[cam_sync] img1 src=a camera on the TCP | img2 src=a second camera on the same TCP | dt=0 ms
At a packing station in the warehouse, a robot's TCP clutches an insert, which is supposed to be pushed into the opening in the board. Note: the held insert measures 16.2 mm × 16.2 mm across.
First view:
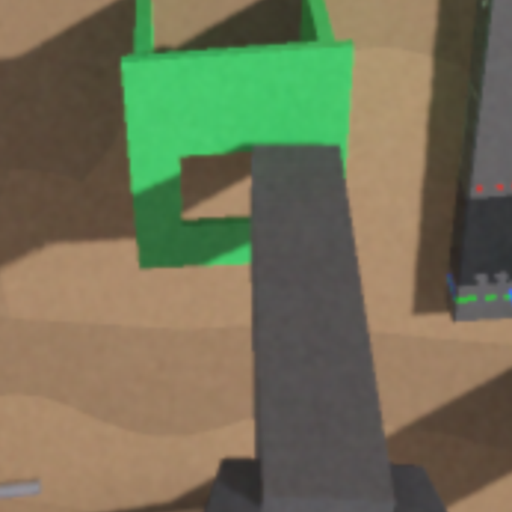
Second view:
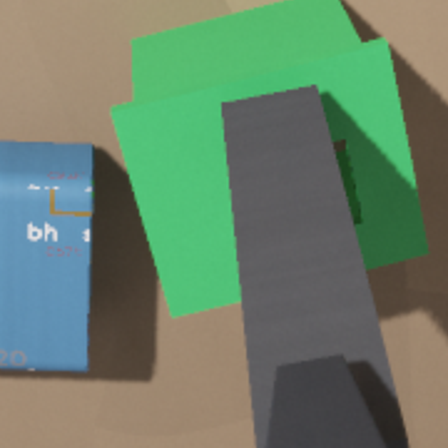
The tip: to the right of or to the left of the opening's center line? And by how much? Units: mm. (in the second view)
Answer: 2.3 mm left
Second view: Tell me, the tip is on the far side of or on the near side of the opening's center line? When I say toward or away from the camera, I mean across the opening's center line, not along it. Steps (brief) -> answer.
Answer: The second view: tip at (276, 136), opening at (307, 193)
The first view: tip at (293, 181), opening at (223, 189)
Let g be the gap along the axis, d the offset away from the second view's camera, and s the offset to the right in the second view
s ≈ -2.3 mm
In the second view it looks -10.7 mm out along the axis: 0.46 g + 0.89 d + 0.01 s = -10.7
In the first view it looks -0.3 mm out along the axis: 0.56 g + 0.83 s = -0.3
Solving: g = 2.9 mm, d = -13.5 mm
=> Near side
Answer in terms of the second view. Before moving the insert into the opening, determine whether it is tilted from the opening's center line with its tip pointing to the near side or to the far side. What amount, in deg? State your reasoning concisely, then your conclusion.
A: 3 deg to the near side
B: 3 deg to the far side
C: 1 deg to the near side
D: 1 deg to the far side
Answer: If it were straight, the insert would be seen about 25° from end-on
It's seen about 28° from end-on
Its rear end leans 28 - 25 = 3° to the far side, so its tip points to the near side
=> A
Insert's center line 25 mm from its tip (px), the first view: (299, 255)
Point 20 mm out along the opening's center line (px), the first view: (228, 250)
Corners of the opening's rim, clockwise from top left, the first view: (179, 156), (266, 150), (265, 222), (182, 226)
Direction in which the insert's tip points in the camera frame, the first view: [0.13, -0.62, 0.77]
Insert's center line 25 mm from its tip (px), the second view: (290, 211)
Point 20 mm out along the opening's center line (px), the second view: (324, 248)
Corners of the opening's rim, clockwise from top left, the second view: (250, 162), (345, 138), (363, 222), (271, 246)
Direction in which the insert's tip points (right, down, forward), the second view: [0.00, -0.39, 0.92]
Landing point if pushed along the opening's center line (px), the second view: (274, 129)
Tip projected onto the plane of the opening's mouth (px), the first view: (292, 172)
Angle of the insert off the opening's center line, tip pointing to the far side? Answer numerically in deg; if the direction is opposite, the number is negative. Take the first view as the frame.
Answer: +3
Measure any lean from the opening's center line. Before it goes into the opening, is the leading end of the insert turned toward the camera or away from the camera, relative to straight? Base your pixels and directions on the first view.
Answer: away
